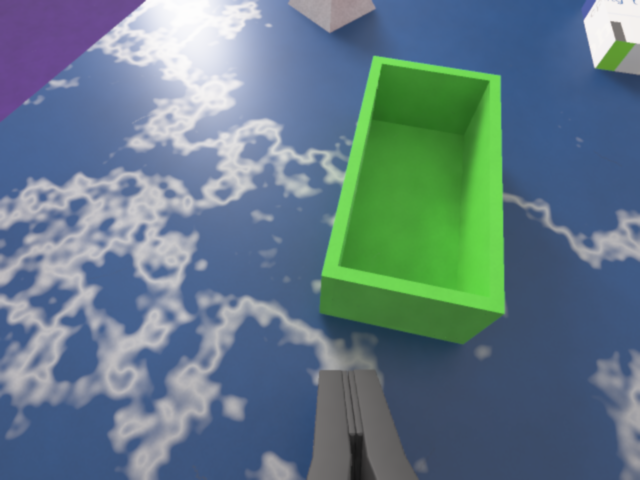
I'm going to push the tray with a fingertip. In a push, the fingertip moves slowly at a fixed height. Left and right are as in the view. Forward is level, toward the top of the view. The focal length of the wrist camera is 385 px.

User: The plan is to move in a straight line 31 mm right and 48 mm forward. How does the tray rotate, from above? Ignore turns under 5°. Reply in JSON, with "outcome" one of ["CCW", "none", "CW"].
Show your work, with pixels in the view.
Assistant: The push goes from (346, 403) to (430, 253).
In the view, it goes mostly up.
The center of mass is at (412, 193). Projected to the push's height, it's at (414, 187).
The push's line passes right of the center of mass.
Pushing up, right of the center of mass, turns it counterclockwise.
Answer: {"outcome": "CCW"}
